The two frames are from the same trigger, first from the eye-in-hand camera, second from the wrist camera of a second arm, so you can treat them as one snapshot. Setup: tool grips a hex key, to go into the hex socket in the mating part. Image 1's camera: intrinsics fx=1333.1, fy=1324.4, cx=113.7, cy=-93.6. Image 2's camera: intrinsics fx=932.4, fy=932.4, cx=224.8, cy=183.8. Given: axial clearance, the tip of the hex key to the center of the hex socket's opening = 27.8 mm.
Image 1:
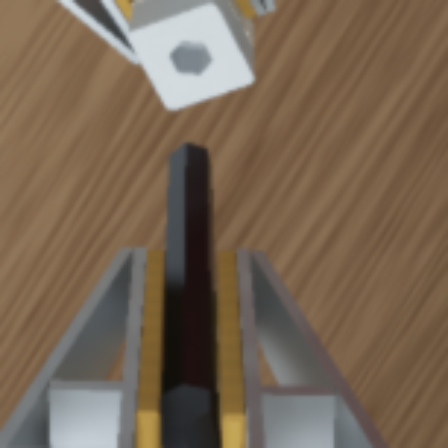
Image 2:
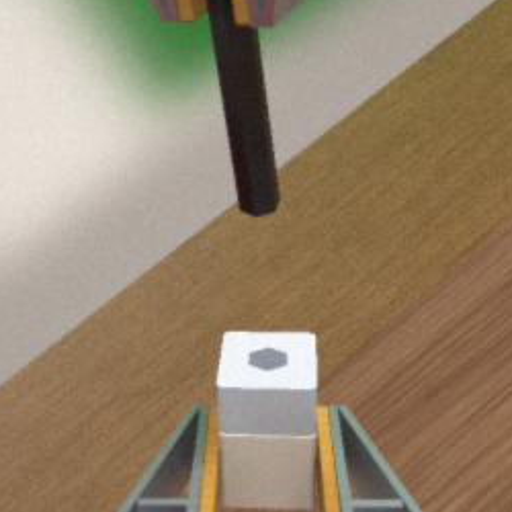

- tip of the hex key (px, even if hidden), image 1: (190, 160)
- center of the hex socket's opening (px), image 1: (190, 58)
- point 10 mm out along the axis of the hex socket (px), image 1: (189, 93)
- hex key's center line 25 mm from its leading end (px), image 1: (190, 250)
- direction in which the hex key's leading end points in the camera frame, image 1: [0.06, -0.29, 0.96]
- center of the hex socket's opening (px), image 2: (268, 358)
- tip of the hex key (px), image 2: (260, 207)
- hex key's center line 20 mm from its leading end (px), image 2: (243, 92)
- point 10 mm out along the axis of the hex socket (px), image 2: (267, 306)
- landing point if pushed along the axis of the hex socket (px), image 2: (262, 359)
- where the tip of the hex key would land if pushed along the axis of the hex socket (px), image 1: (195, 55)

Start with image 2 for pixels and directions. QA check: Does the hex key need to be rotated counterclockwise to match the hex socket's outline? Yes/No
Yes

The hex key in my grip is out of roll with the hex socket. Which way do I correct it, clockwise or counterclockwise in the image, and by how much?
Counterclockwise, by 11°.

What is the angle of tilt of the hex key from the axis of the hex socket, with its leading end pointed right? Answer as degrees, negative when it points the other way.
6

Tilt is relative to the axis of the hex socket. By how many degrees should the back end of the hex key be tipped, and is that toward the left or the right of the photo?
6°, toward the right.

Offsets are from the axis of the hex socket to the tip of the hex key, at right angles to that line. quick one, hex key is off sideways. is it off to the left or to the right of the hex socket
to the left

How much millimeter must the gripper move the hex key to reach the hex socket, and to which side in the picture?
1 mm to the right

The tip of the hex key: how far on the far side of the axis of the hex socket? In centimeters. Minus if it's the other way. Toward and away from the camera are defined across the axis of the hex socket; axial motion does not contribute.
0.0

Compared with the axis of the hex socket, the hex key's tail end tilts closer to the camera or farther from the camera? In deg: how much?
9° closer

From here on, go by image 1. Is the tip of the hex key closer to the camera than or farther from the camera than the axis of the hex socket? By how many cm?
0.1 cm closer

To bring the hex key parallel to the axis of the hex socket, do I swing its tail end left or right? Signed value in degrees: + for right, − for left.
-1
